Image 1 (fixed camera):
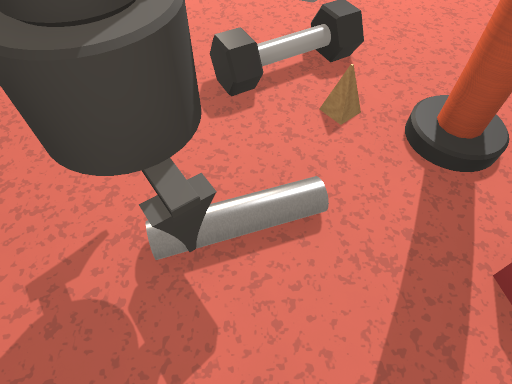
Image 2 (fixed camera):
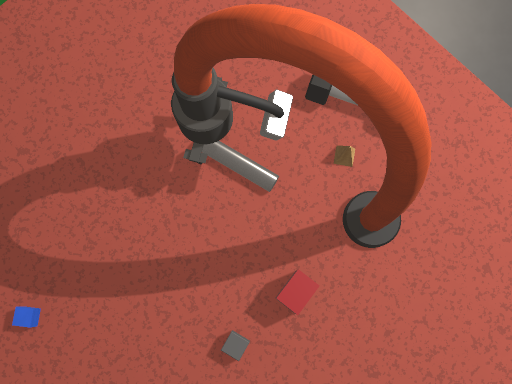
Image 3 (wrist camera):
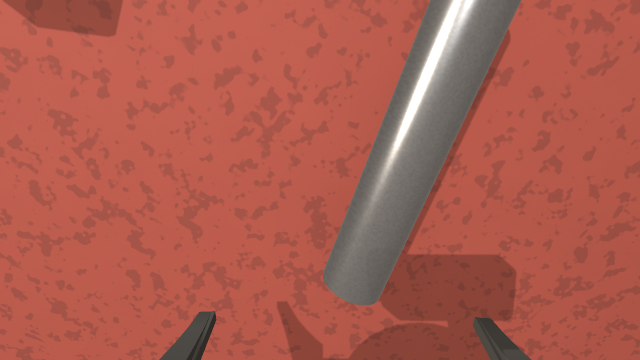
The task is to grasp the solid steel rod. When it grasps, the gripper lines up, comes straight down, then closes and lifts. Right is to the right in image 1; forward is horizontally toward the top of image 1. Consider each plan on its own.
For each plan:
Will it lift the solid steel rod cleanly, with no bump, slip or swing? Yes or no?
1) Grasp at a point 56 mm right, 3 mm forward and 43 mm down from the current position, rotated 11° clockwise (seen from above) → Yes
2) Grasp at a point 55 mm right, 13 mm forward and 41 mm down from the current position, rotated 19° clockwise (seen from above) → Yes
